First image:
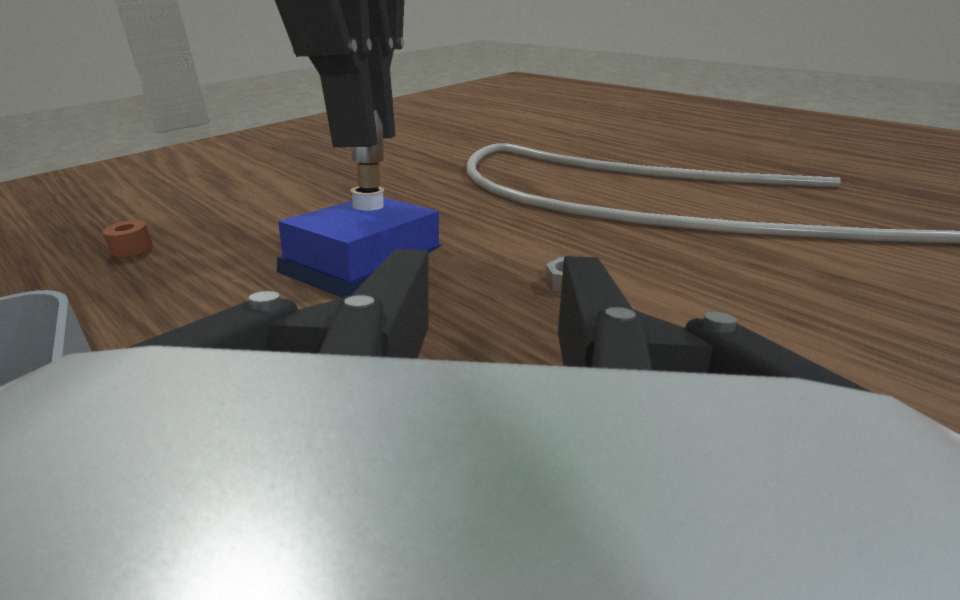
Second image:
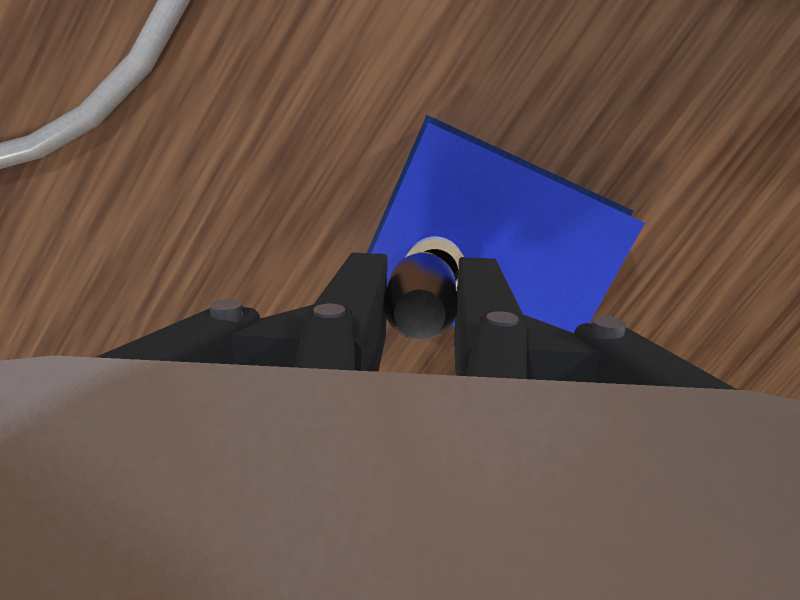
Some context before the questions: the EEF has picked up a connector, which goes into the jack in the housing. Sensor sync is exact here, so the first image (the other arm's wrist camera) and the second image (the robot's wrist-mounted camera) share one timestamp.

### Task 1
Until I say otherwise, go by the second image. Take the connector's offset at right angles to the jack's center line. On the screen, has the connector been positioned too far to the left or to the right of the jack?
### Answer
It has been positioned too far to the left.
